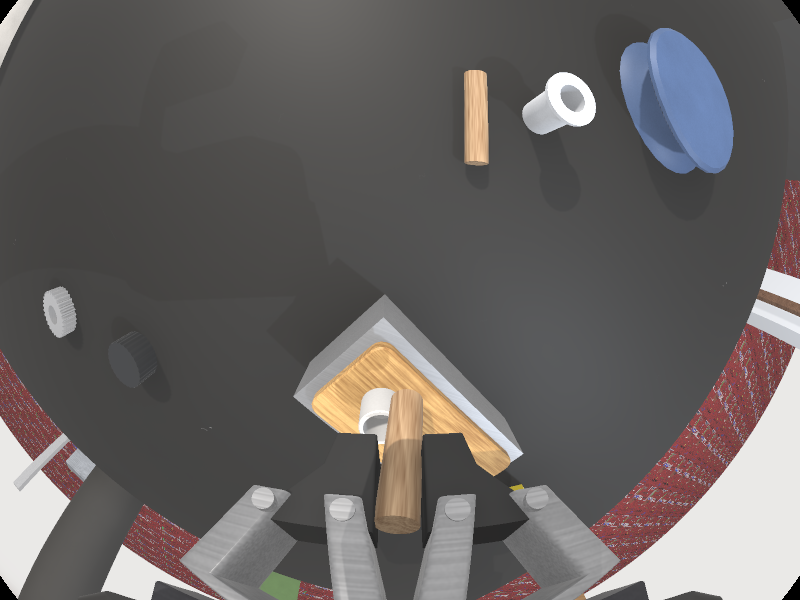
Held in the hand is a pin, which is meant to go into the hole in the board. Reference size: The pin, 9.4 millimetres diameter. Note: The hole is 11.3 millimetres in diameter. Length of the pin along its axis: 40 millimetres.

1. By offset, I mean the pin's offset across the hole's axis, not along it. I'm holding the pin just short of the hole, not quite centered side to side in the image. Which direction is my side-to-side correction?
Leftward.
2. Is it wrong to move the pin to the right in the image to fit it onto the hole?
Yes
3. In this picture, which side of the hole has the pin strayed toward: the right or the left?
It has strayed toward the right.
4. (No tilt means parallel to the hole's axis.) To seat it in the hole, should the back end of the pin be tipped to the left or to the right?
right
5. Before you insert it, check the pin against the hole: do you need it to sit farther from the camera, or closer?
Farther
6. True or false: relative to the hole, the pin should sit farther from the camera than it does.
True
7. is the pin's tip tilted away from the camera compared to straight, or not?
no
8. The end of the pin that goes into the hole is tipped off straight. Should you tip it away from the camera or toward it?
away
